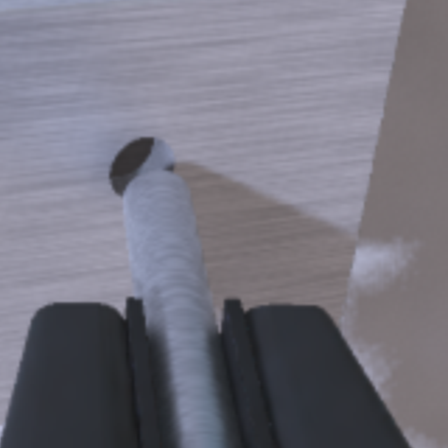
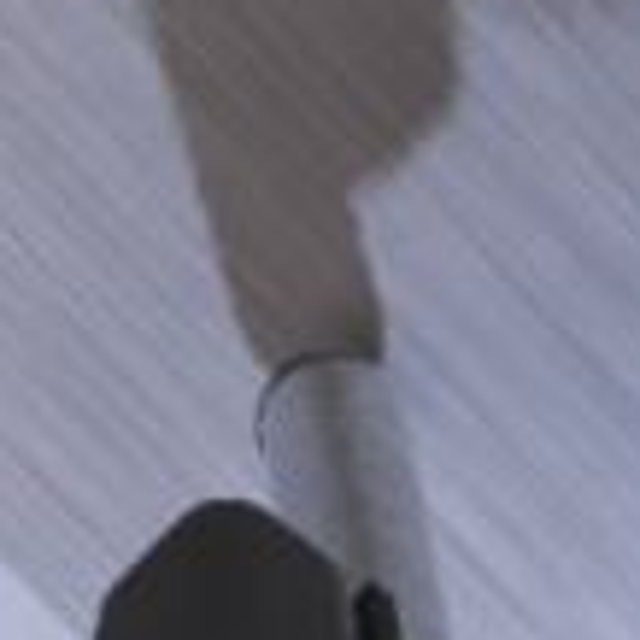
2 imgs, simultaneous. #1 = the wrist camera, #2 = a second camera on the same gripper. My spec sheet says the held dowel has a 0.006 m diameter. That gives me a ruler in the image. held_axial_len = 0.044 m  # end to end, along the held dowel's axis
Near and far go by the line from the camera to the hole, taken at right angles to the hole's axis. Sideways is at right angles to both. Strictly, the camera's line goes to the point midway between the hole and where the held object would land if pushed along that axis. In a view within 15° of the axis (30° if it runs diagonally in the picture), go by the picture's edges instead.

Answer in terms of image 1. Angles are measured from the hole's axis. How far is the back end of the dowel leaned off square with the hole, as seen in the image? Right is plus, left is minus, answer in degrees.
-14°

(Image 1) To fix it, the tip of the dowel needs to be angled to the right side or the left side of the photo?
It needs to be angled to the left side.

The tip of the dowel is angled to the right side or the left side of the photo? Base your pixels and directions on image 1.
It is angled to the right side.

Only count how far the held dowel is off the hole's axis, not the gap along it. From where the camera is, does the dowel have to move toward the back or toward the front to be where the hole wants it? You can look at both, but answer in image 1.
front

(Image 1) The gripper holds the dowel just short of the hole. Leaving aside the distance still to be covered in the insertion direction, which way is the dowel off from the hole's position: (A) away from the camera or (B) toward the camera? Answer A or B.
A

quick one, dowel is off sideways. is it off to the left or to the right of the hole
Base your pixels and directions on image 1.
to the left

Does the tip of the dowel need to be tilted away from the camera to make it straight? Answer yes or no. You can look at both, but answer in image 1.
no

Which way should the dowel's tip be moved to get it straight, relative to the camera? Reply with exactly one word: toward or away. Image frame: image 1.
toward

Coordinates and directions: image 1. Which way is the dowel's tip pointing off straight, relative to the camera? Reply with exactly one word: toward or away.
away
